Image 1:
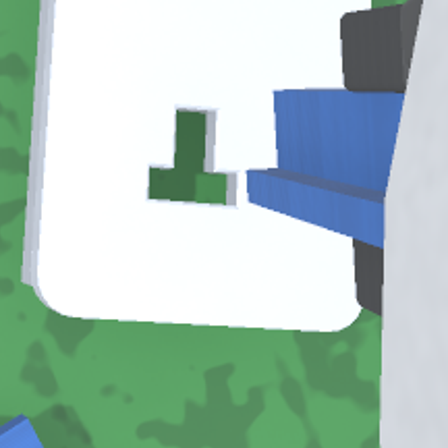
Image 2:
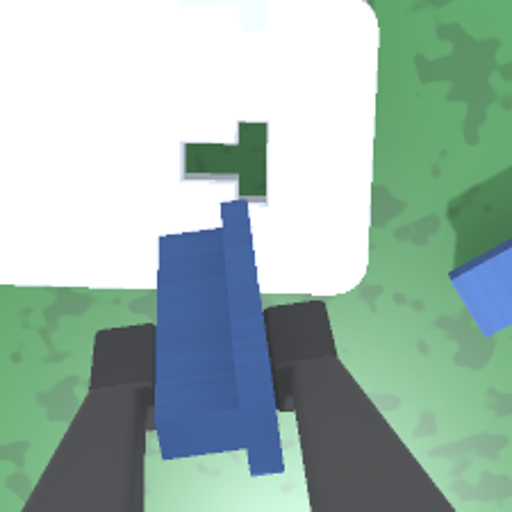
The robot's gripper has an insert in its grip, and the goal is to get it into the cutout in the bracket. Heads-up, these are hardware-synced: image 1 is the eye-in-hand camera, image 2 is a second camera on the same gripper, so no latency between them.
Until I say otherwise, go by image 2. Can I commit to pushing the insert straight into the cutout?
Not yet. Tilt the insert's back end 7 degrees to the left and 5 degrees toward the viewer, pivoting on its leading end. Twist it 8 degrees clockwise, as seen from its back end. Shift the insert 1.6 mm toward the viewer. Then push it straight in.
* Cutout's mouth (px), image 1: (195,155)
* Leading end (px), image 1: (298,143)
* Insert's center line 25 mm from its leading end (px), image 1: (388,157)
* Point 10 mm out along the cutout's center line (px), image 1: (221,153)
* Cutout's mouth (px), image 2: (224,163)
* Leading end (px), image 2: (207,246)
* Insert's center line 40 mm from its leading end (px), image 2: (216,400)
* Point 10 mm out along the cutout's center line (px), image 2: (220,180)
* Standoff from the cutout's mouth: 37.3 mm
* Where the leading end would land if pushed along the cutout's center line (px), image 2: (224,172)
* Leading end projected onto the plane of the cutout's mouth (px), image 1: (186,154)
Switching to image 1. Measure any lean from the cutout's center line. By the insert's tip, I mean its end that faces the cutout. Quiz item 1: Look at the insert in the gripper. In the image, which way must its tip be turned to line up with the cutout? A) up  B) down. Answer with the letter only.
B
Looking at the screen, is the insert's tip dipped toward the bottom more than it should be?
No
